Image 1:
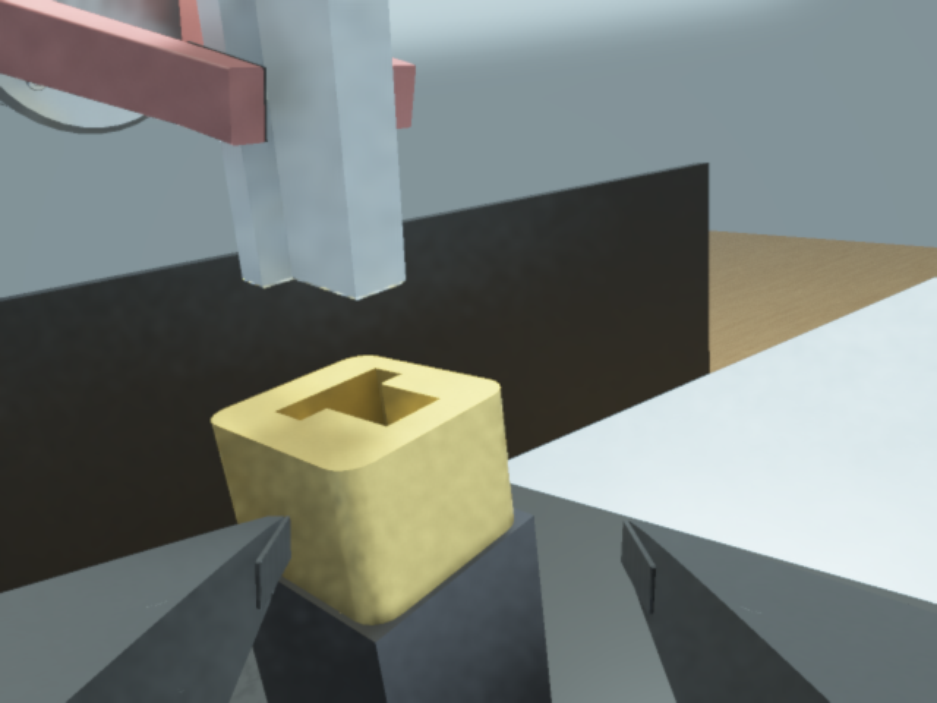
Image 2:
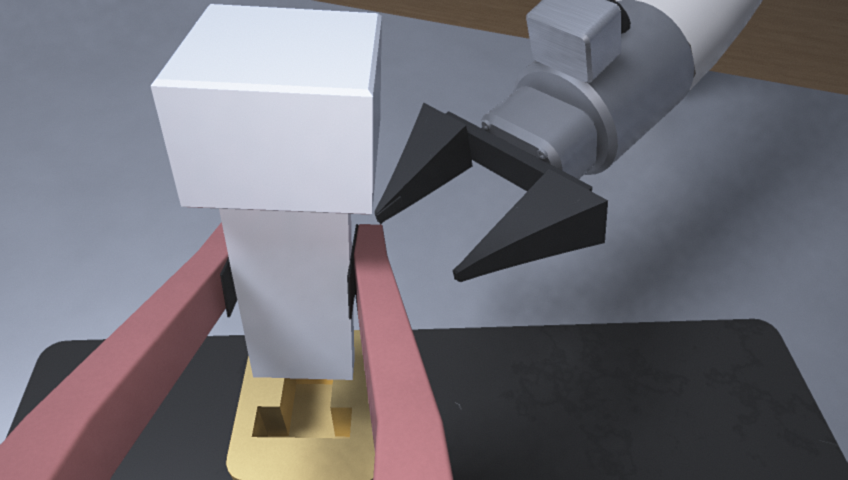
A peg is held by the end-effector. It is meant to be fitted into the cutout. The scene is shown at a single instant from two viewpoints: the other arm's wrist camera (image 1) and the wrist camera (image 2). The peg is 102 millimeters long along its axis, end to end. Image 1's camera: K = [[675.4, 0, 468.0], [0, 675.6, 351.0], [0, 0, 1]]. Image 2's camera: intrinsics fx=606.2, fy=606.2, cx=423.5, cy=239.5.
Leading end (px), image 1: (337, 278)
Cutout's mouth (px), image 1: (368, 399)
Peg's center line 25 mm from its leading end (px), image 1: (326, 169)
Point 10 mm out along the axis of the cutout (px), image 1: (362, 362)
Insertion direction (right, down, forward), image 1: [0.11, 0.94, 0.32]
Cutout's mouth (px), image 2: (306, 392)
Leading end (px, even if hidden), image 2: (309, 342)
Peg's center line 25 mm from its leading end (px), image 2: (304, 288)
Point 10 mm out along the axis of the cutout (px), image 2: (303, 379)
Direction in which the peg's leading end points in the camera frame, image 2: [-0.06, 0.76, 0.65]
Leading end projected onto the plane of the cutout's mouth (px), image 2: (318, 388)
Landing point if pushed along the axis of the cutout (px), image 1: (360, 406)
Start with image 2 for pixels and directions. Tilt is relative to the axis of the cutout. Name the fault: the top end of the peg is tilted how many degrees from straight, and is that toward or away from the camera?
8 degrees away from the camera
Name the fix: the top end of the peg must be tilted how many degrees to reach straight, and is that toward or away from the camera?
8 degrees toward the camera
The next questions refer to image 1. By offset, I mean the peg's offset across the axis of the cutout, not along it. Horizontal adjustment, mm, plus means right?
2.3 mm
